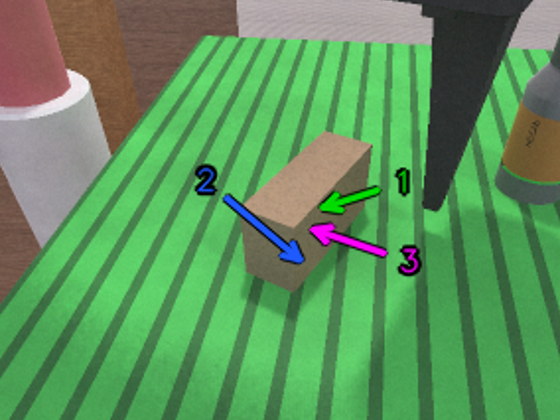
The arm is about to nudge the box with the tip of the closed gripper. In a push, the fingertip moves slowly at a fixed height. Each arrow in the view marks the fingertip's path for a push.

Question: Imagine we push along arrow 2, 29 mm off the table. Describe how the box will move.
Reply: It slides, and turns counterclockwise by about 35° (seen from above).
